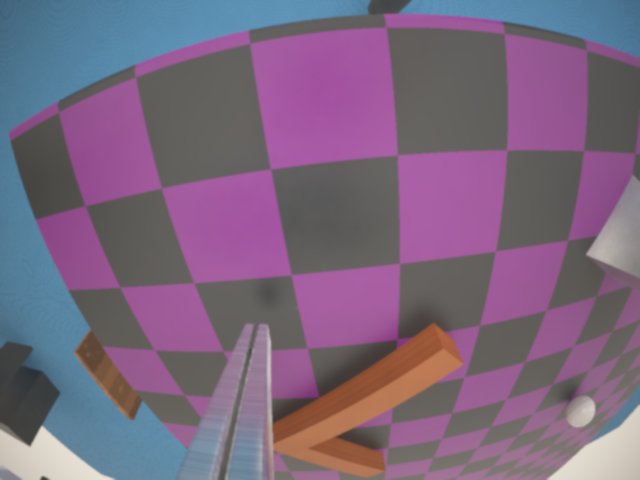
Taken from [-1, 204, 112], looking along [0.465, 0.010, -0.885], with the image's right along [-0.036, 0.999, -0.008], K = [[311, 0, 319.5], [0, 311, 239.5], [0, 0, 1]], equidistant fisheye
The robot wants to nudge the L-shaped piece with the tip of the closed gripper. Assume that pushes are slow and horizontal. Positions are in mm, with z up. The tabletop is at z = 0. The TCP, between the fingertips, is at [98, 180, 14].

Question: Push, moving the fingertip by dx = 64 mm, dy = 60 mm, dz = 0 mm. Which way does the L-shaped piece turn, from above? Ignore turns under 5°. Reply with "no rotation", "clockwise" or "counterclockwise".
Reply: clockwise

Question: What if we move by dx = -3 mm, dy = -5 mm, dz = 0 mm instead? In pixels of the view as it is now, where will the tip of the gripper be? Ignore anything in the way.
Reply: [247, 327]

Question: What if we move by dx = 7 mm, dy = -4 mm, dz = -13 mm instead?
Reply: [257, 323]
